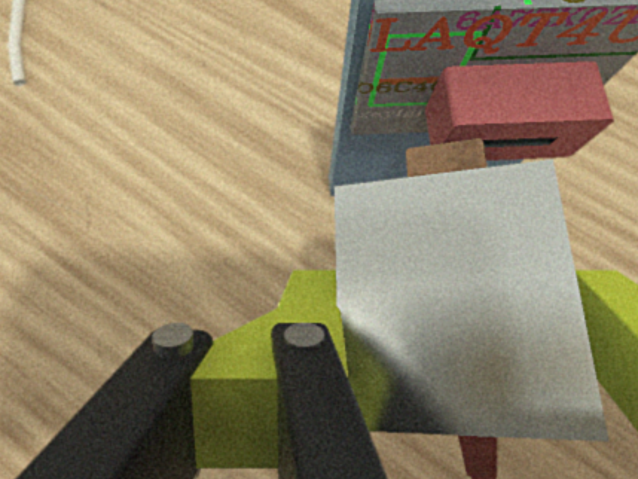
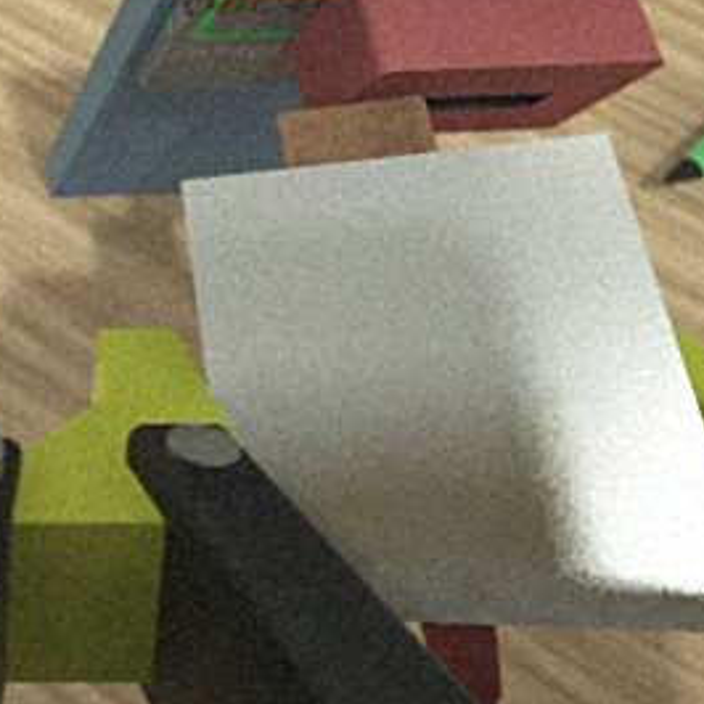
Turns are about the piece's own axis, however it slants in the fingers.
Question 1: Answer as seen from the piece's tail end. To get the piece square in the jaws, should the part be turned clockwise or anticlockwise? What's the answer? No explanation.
Clockwise
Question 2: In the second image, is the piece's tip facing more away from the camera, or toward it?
Away
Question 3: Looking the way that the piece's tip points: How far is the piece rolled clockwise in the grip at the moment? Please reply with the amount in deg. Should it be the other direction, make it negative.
-22
